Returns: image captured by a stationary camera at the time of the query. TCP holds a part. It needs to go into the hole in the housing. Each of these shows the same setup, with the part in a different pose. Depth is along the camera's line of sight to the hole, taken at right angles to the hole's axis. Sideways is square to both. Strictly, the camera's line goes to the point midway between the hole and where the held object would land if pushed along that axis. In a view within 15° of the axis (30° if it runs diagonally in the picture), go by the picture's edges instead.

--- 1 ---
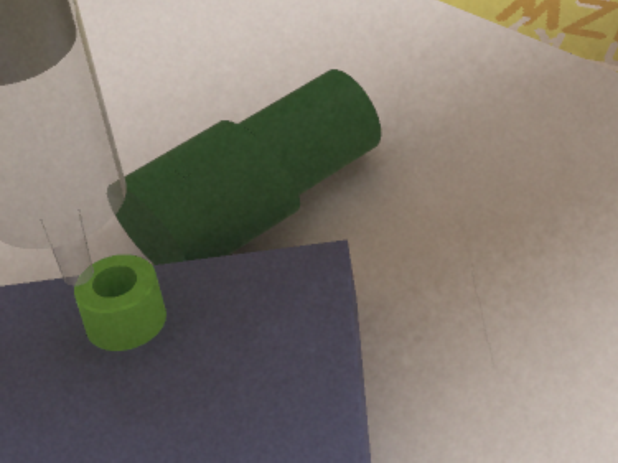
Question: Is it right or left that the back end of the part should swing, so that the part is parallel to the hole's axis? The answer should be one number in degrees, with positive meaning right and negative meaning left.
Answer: 0
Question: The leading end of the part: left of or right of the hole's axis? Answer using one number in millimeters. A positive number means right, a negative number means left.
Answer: -4.8
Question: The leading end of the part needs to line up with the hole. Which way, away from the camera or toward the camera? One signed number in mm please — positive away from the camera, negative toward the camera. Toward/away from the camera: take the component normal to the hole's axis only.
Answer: +21.5
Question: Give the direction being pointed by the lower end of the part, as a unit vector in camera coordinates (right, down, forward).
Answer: [0.04, 0.79, 0.62]

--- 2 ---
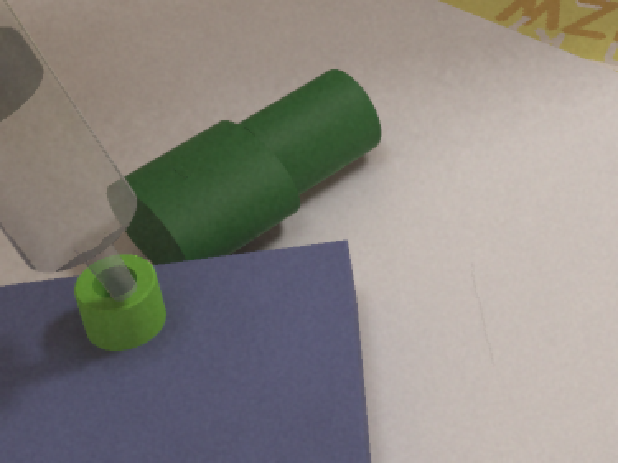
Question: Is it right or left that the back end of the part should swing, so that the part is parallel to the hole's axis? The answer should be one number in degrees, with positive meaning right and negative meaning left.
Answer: +15
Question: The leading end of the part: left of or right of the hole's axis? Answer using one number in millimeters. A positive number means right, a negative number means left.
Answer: +1.1
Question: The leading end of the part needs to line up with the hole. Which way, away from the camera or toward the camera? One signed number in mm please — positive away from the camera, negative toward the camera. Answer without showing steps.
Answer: +5.3
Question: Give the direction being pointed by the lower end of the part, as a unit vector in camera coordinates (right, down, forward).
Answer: [0.33, 0.76, 0.56]

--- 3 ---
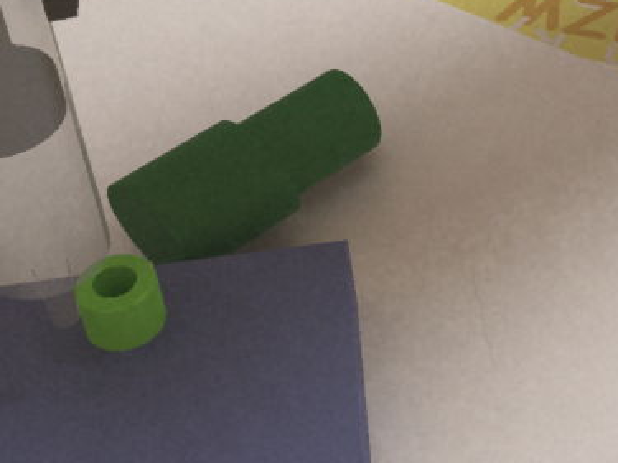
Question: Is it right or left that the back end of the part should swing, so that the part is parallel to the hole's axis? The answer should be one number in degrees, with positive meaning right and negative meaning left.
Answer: 0
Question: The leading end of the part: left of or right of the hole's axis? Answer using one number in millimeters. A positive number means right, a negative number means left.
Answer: -8.7
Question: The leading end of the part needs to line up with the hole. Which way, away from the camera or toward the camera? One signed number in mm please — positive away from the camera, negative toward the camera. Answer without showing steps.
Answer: +8.6
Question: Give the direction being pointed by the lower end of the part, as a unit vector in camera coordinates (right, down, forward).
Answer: [0.03, 0.77, 0.64]

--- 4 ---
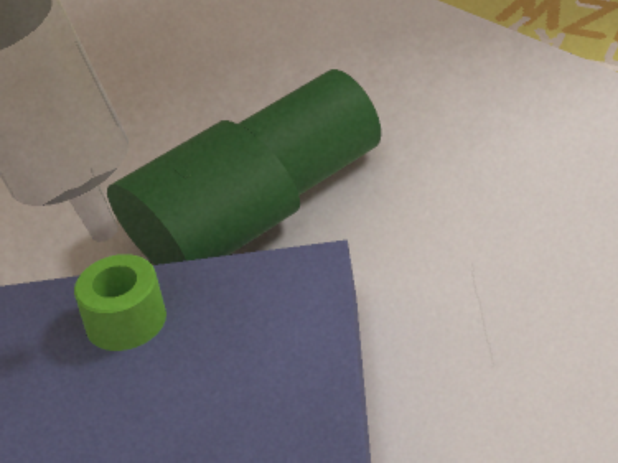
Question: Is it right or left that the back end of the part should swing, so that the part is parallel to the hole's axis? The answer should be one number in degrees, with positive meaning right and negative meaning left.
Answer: +9
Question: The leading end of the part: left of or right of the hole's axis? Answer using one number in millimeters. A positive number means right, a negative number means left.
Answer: +0.7
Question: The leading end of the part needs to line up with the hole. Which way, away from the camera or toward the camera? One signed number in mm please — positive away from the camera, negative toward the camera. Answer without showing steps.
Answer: +0.5
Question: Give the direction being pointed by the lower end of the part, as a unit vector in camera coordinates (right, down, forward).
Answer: [0.23, 0.79, 0.57]

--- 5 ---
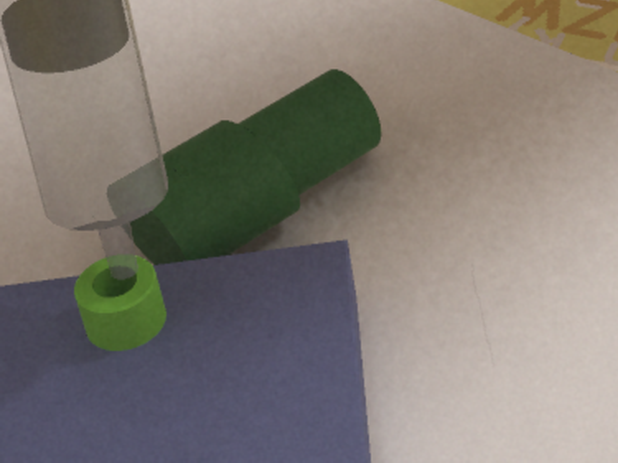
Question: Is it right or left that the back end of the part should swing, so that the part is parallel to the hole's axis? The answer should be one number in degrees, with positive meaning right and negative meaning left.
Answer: -2
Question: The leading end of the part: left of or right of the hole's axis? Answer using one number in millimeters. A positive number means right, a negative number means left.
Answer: +1.9
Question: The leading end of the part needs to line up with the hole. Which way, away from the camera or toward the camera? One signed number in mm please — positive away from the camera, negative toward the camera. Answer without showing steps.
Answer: +1.8
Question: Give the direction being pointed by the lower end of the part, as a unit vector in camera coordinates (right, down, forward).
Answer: [0.07, 0.87, 0.48]

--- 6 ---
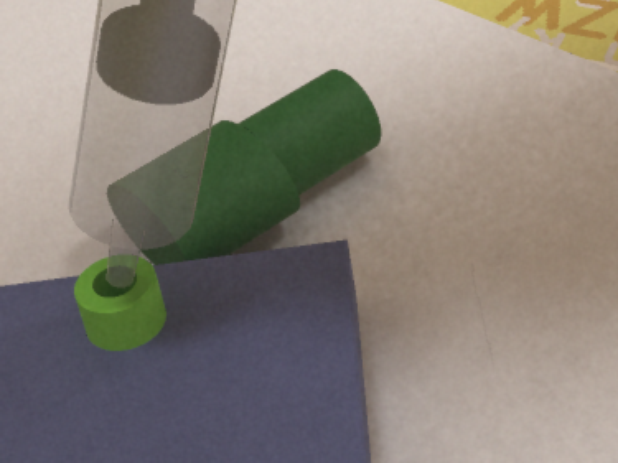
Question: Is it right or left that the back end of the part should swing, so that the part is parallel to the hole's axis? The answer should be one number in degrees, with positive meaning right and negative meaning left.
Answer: -18
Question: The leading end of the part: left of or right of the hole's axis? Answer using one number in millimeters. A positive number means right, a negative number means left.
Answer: +0.9
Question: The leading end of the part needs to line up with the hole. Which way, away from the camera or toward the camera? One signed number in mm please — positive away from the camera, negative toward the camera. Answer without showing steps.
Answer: +1.2
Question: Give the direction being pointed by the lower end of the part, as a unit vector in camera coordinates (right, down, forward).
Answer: [-0.26, 0.81, 0.52]

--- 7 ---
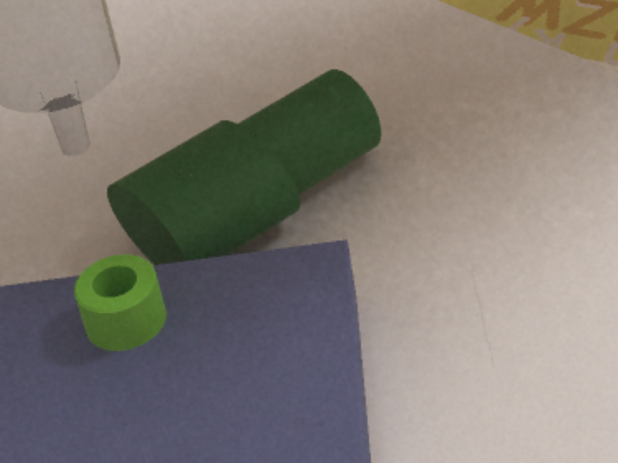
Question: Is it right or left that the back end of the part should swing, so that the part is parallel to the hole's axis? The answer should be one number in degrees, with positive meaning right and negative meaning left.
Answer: 0
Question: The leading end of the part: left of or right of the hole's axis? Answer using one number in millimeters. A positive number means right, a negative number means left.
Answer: 0.0
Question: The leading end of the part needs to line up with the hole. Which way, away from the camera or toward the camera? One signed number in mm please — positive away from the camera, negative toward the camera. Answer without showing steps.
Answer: 0.0
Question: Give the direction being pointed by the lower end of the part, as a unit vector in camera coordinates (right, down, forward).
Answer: [0.04, 0.79, 0.62]

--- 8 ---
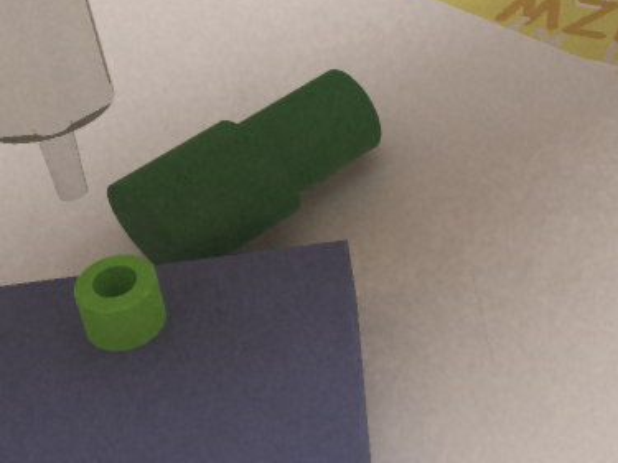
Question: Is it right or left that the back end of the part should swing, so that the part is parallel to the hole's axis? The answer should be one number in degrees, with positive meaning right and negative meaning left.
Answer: +1
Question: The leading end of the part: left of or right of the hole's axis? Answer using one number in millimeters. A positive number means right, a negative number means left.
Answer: -2.2
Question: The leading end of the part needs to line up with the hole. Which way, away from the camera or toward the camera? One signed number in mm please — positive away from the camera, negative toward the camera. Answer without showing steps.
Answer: +9.4
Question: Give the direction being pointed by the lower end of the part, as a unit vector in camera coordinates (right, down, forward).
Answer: [0.12, 0.87, 0.48]
